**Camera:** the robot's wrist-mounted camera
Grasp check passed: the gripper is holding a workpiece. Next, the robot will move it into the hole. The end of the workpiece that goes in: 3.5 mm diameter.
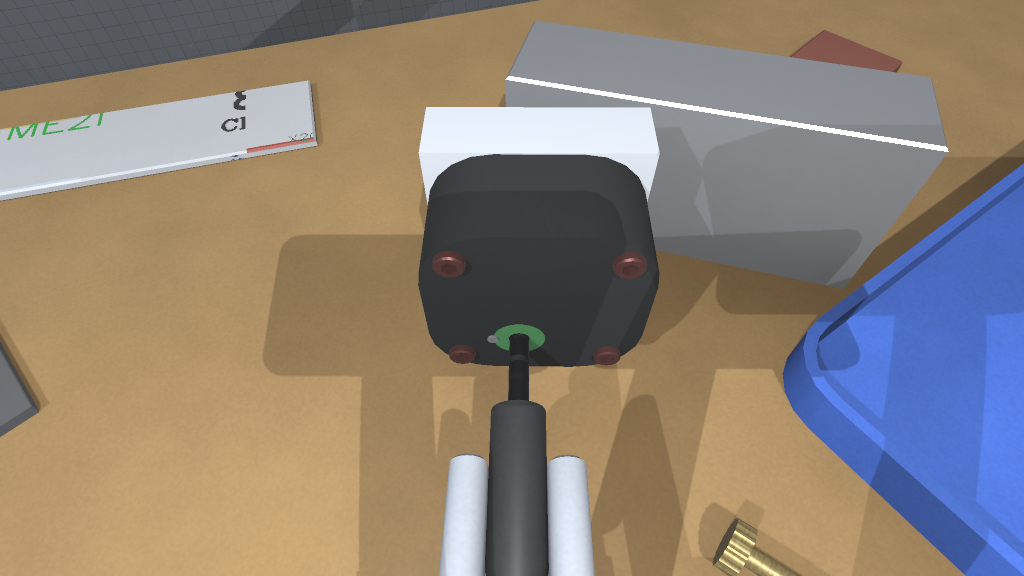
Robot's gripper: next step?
It's lined up and straight, so slide it straight in.
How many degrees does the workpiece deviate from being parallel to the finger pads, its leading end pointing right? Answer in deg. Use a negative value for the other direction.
0
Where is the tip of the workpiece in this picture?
[519, 339]
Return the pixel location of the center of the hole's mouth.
[519, 338]
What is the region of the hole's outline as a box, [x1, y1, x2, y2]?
[508, 333, 529, 343]
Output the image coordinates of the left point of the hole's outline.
[508, 338]
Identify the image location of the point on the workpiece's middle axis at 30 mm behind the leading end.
[517, 511]
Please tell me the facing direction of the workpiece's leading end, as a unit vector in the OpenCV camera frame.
[0.02, -0.81, 0.59]
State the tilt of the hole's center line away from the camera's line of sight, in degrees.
59°
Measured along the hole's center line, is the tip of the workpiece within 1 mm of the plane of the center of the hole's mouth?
Yes
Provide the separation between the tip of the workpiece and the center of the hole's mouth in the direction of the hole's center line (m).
0.0002 m
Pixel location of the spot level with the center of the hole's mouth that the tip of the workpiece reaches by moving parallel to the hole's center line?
[519, 338]
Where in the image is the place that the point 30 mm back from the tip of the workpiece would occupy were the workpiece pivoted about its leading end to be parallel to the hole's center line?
[517, 511]
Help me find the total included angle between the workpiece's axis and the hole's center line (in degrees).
0°
